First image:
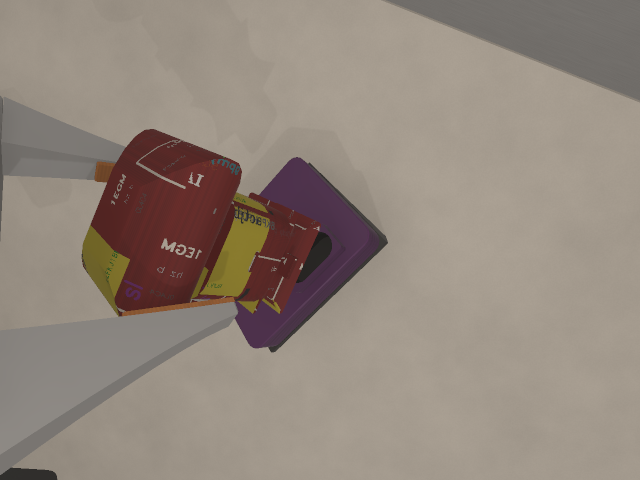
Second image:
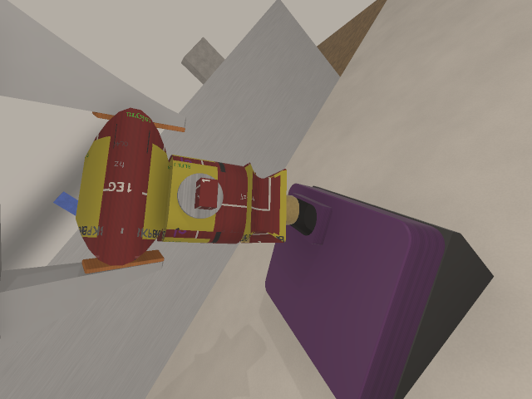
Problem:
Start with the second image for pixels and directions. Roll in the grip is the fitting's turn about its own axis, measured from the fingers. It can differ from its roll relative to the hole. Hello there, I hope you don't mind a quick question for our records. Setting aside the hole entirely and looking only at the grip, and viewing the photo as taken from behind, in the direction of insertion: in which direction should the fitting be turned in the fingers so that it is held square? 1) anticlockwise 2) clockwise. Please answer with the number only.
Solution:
2

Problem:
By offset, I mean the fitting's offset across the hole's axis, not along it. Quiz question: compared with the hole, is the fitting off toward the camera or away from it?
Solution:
Toward it

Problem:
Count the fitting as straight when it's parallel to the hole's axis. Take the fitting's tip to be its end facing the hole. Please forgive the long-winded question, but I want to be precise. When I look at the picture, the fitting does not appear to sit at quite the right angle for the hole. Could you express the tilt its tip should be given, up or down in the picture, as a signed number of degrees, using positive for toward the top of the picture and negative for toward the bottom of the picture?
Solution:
-4°

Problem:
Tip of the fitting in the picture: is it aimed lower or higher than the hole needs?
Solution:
higher

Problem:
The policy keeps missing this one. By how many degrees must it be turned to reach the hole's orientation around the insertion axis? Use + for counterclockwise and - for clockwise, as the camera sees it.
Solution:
-21°

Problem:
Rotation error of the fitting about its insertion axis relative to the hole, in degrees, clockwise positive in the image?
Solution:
-21

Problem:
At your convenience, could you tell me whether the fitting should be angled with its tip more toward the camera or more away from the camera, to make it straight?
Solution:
Toward

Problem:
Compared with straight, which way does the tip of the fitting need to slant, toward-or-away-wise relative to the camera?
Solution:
Toward the camera
